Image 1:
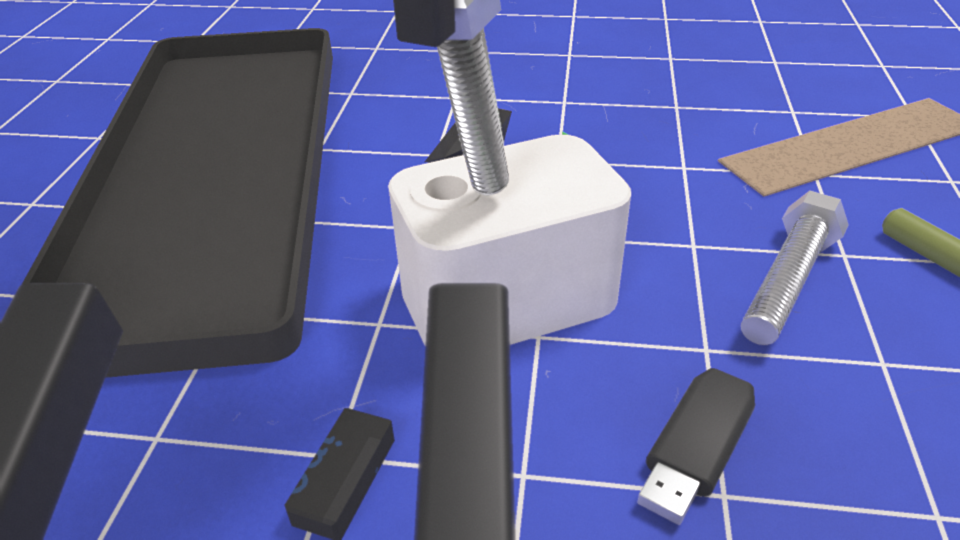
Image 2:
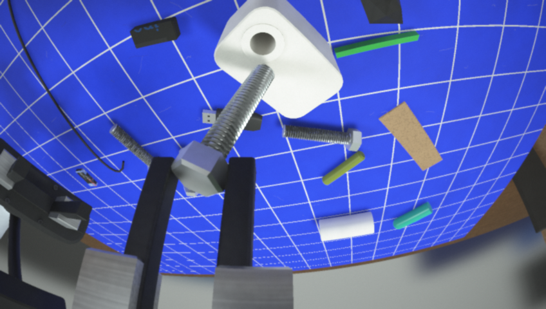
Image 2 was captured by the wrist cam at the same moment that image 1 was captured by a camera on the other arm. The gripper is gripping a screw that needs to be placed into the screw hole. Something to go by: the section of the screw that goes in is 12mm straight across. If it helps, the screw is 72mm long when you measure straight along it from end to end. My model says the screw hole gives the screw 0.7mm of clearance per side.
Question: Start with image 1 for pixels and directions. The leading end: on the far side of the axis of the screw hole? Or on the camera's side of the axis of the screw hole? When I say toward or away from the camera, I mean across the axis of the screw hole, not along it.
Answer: Camera's side
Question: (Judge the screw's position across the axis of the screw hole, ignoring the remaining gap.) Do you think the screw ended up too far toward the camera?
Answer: Yes
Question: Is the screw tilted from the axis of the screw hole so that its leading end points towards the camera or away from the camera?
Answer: Away
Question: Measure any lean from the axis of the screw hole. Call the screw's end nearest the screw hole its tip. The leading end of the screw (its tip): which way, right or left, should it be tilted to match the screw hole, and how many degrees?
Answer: Left, 7.4°
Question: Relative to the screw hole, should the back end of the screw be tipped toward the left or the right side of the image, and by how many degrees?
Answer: Toward the right side, 7.4 degrees
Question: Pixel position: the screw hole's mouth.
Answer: [446, 187]
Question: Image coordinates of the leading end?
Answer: [490, 181]
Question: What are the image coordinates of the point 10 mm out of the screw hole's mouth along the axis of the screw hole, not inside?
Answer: [444, 159]
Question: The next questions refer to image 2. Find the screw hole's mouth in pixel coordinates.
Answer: [262, 43]
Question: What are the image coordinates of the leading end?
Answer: [264, 73]
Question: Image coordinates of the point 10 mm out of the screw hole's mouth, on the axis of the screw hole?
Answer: [262, 52]
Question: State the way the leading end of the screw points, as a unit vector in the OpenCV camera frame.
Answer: [0.32, -0.73, 0.60]
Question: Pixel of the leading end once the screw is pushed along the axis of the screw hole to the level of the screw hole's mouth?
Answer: [264, 67]
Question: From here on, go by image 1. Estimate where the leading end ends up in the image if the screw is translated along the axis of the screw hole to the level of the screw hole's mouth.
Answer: [490, 196]
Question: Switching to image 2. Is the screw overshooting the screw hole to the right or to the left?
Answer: right
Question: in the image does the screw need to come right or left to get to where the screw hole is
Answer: left
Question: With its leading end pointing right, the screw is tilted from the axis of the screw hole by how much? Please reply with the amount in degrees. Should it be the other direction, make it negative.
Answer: 18.6
